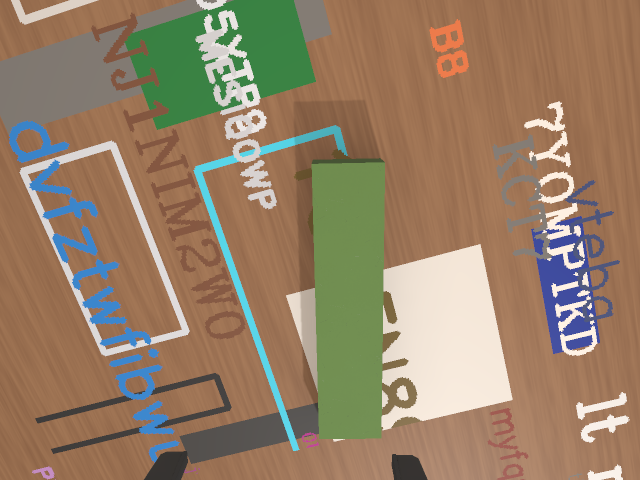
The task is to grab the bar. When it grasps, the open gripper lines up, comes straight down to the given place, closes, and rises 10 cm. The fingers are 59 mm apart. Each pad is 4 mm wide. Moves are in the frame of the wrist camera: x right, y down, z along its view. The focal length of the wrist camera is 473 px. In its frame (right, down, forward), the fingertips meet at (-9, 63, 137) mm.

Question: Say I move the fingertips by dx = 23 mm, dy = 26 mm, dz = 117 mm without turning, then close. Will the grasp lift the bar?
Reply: Yes

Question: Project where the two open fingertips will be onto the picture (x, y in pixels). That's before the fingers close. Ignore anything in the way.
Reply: (290, 405) and (400, 407)

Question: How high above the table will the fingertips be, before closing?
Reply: 10 mm
